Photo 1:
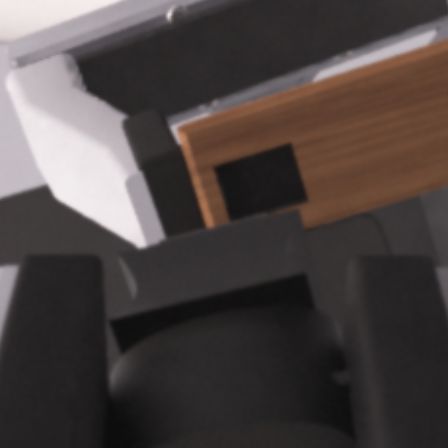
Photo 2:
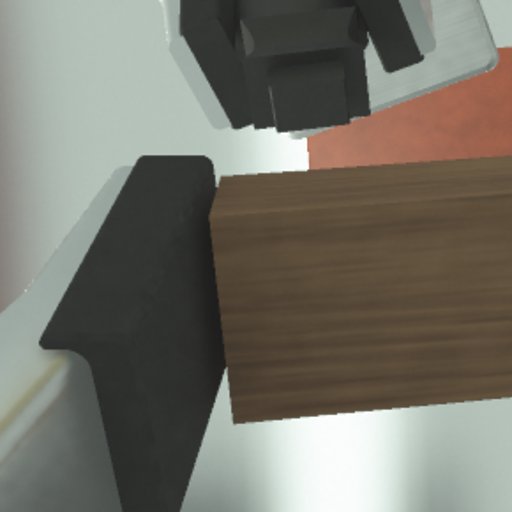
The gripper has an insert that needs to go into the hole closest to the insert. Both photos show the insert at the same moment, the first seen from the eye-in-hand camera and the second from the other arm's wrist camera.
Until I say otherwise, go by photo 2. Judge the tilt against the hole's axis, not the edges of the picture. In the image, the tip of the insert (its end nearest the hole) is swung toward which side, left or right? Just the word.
right

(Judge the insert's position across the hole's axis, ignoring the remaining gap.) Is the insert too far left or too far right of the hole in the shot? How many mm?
Left, 2.2 mm

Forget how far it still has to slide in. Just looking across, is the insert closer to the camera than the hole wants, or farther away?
closer

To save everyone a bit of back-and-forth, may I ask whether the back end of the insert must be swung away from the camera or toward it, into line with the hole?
Away

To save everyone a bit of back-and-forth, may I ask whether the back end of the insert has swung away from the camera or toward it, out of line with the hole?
Toward

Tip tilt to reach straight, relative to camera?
19.4° toward the camera.
